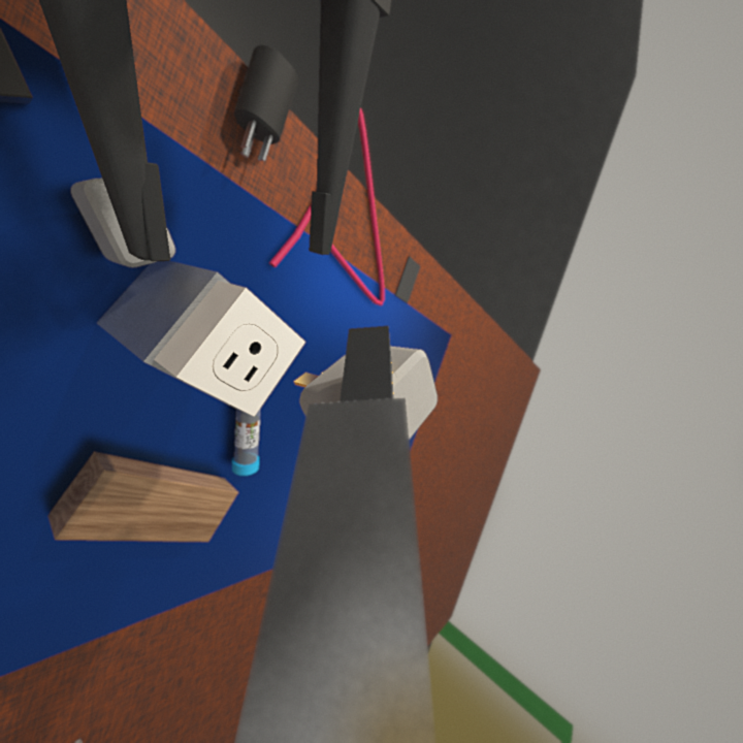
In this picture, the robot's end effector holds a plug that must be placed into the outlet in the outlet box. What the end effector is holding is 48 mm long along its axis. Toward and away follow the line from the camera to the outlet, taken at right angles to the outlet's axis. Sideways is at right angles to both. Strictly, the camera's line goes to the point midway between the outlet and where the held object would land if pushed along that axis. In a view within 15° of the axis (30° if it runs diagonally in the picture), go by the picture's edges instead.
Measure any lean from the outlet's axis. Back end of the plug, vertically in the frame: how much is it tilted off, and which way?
6.7°, up
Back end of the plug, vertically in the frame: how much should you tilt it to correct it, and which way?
6.7°, down
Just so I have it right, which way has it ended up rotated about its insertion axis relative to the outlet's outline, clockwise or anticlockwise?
Clockwise
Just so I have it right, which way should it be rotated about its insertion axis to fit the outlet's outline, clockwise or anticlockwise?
Anticlockwise
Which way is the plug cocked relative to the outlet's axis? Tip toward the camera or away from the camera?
Away
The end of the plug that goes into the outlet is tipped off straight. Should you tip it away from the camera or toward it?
toward
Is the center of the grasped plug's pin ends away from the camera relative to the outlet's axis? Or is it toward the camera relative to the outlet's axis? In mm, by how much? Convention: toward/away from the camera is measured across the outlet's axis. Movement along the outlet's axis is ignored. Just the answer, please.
Away, 8.5 mm
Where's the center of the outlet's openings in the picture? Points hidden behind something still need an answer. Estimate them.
(247, 358)
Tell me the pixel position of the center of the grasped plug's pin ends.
(315, 383)
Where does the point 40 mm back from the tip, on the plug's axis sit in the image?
(388, 403)
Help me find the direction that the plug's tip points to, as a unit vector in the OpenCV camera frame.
[-0.75, -0.13, 0.65]
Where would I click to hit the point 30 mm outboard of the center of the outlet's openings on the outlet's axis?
(285, 378)
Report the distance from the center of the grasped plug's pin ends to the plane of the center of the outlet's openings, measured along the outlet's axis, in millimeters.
38.0 mm
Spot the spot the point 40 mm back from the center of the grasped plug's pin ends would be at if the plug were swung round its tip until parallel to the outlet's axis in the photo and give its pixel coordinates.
(389, 419)
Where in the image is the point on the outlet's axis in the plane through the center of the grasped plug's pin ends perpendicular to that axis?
(297, 384)
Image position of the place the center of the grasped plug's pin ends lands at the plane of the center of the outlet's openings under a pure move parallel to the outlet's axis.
(265, 359)
